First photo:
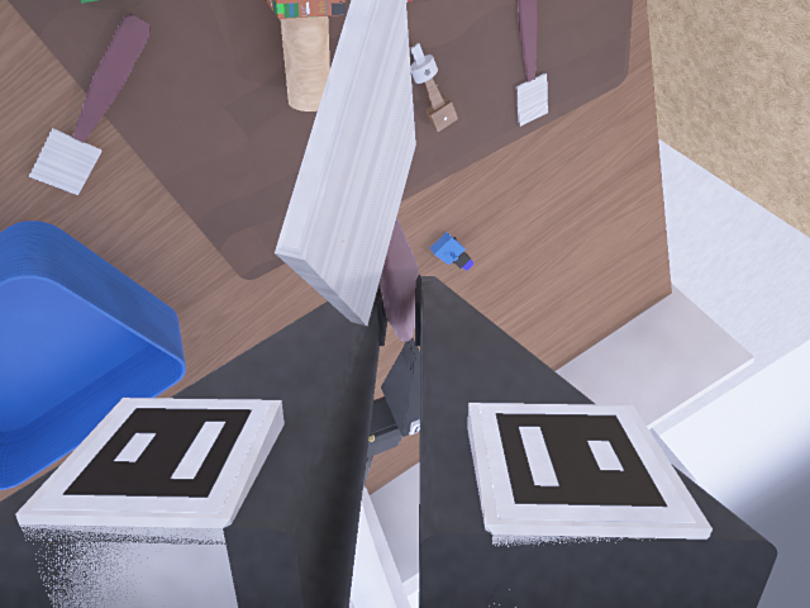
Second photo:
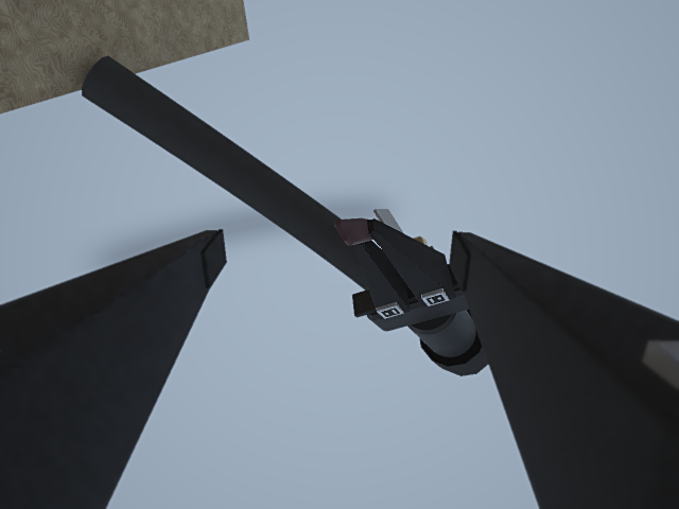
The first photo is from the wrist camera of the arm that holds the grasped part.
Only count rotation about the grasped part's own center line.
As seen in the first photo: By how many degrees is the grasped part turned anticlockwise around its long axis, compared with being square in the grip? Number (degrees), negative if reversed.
-13.5

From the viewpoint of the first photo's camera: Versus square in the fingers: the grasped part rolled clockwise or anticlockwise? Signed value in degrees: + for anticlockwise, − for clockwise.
-13.5

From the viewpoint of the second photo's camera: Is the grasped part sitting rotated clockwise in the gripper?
No

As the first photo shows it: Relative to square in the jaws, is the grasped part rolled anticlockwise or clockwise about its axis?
Clockwise
